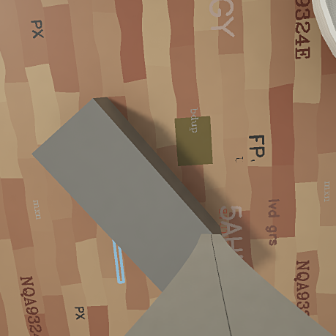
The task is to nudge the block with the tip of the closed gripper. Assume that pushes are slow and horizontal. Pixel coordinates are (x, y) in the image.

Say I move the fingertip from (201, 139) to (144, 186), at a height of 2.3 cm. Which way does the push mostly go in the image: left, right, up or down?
left

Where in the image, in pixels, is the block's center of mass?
(134, 193)

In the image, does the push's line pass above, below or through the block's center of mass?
Through it

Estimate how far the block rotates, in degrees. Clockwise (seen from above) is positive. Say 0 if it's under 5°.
0
